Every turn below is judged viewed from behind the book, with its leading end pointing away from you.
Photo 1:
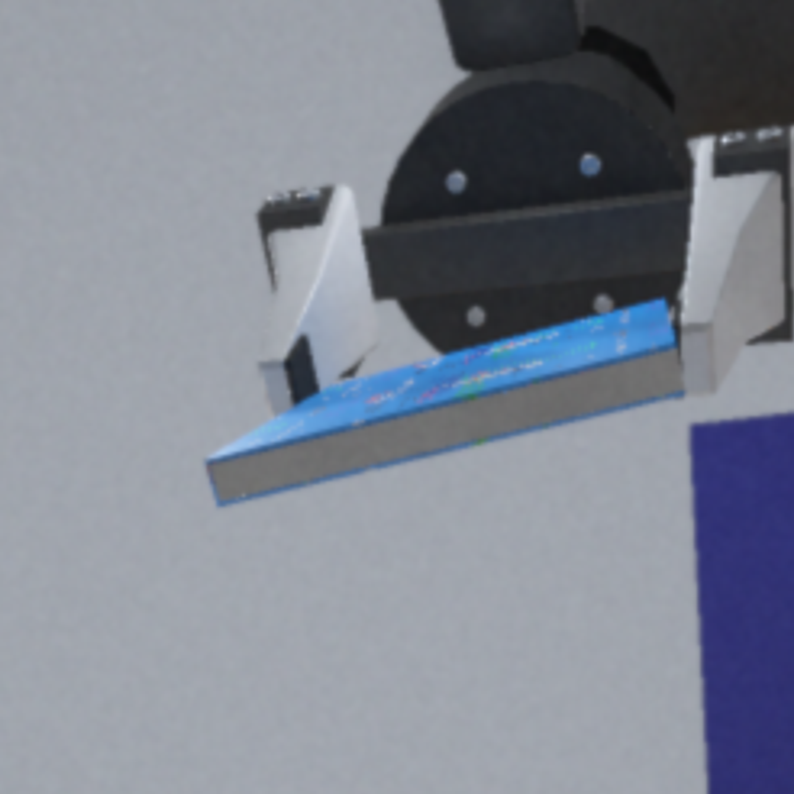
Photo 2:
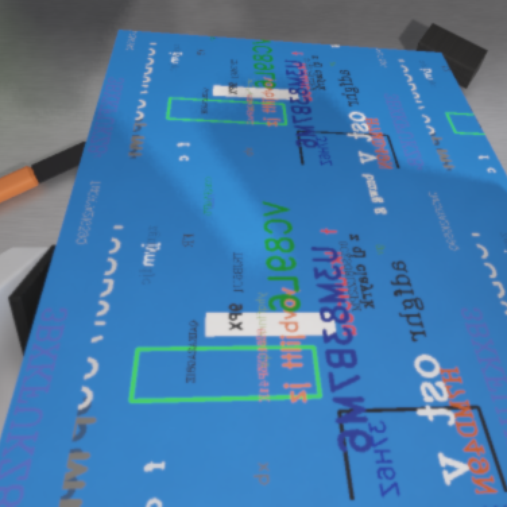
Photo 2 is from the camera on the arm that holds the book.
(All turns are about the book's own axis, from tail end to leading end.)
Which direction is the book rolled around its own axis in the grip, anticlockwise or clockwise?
clockwise

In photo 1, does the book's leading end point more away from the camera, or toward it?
toward

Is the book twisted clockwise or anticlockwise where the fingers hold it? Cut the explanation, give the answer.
clockwise
